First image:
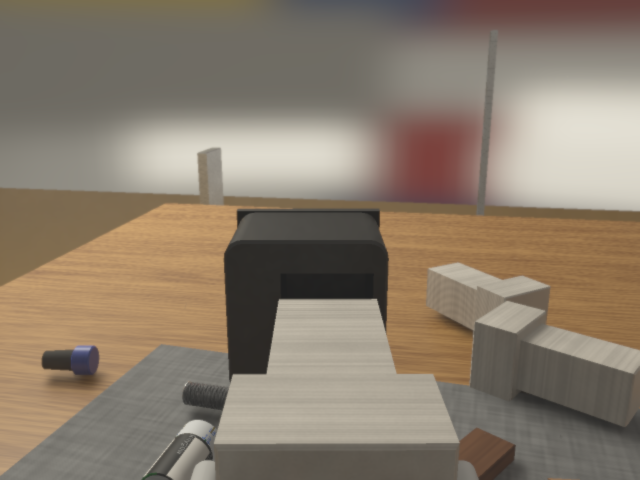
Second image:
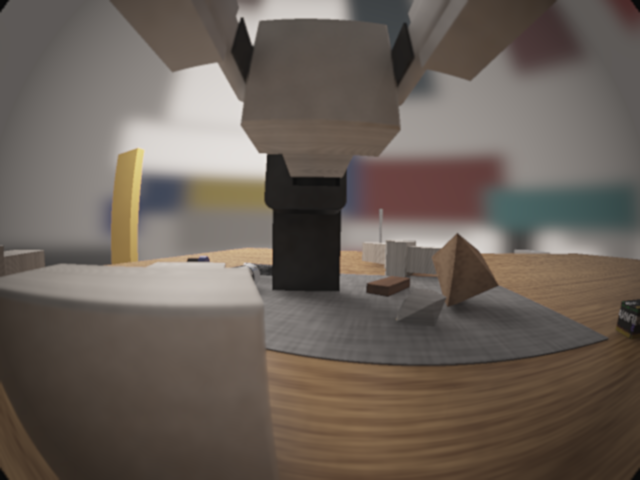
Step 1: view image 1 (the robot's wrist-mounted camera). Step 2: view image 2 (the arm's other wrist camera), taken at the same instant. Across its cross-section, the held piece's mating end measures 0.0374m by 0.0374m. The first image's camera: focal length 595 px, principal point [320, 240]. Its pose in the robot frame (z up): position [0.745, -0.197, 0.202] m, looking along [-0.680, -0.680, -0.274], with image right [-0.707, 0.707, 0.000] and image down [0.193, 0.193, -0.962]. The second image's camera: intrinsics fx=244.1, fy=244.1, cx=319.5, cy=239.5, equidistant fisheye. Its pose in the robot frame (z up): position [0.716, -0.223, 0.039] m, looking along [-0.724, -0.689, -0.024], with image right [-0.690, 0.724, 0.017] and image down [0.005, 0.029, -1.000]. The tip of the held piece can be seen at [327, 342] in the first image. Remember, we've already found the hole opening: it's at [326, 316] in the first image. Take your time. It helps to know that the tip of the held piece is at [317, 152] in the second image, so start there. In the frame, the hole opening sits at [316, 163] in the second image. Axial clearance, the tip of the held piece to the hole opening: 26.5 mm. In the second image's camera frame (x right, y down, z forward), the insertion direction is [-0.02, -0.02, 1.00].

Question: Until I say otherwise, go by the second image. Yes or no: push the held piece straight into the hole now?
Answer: Yes. It's lined up and straight, so guide it straight in.
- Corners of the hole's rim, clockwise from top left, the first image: [280, 273], [373, 273], [371, 358], [281, 358]
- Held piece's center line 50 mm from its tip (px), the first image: [330, 412]
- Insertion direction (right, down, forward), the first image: [0.00, -0.27, 0.96]
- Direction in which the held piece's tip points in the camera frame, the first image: [-0.01, -0.27, 0.96]
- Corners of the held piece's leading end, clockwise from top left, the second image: [294, 131], [340, 132], [340, 176], [292, 175]
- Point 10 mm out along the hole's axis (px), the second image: [316, 159]
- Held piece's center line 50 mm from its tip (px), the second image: [318, 124]
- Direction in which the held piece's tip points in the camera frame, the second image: [-0.03, -0.02, 1.00]
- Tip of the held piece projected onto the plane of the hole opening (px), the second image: [316, 162]
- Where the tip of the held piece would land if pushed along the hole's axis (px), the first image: [326, 316]

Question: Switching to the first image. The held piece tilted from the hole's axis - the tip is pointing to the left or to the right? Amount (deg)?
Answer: 0°

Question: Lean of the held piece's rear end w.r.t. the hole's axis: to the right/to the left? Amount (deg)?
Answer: 0°
